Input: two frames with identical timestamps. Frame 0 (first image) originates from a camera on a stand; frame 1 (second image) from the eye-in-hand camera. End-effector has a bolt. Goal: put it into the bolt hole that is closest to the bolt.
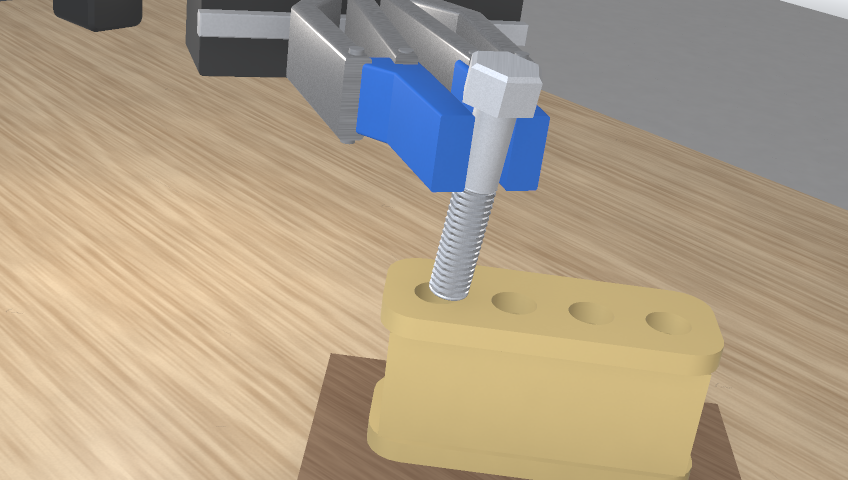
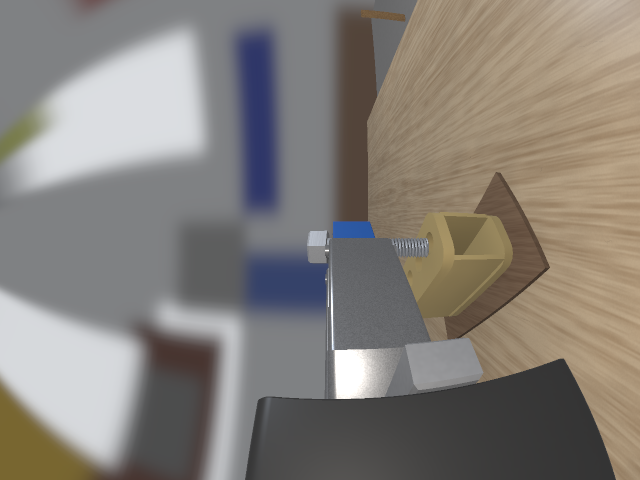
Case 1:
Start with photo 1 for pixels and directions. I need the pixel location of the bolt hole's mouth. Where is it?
x=437, y=292
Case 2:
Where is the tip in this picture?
x=448, y=290
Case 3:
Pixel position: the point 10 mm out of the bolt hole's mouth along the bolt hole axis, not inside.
x=441, y=262
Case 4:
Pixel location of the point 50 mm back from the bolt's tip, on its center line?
x=489, y=134
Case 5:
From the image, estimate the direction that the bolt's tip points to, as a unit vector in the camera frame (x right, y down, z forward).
[-0.21, 0.85, 0.48]
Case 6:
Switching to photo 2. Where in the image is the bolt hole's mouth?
x=429, y=243
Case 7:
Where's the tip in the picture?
x=426, y=247
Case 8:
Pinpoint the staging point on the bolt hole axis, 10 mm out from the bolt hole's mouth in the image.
x=413, y=243
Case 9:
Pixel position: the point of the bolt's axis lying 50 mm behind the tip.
x=343, y=247
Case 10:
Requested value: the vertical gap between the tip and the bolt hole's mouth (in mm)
0.8 mm
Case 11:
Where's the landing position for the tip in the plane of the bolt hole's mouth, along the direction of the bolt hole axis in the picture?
x=427, y=247
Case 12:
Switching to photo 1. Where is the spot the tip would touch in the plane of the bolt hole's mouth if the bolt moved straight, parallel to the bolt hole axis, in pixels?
x=447, y=292
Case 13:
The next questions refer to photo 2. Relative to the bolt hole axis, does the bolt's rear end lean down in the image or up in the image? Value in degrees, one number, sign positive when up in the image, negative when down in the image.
0
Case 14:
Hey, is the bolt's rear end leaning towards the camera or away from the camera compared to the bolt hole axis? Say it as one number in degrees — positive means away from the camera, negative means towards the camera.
7
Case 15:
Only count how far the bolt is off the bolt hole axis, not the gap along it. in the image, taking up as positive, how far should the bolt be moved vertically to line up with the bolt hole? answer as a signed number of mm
+2.6 mm
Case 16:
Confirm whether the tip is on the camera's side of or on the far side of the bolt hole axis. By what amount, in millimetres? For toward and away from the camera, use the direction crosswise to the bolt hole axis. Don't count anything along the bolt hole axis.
far side, 1.9 mm
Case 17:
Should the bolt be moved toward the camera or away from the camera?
toward the camera
